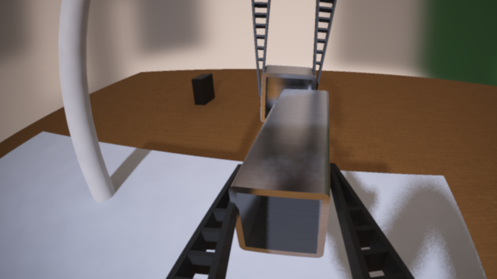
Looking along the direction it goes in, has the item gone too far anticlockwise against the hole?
Yes
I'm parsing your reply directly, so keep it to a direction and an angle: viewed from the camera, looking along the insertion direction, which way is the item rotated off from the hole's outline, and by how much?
counterclockwise 4°
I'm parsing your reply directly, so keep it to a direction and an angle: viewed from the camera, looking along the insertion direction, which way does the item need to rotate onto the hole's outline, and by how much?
clockwise 4°
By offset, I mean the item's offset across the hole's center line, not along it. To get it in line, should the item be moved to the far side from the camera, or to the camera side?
To the camera side, 4.0 mm.
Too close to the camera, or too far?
Too far.
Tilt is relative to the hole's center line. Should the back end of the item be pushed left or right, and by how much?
Right, 8°
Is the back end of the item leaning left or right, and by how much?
Left, 8°
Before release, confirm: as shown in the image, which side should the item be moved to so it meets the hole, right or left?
Left
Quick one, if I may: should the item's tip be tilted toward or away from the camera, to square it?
Toward
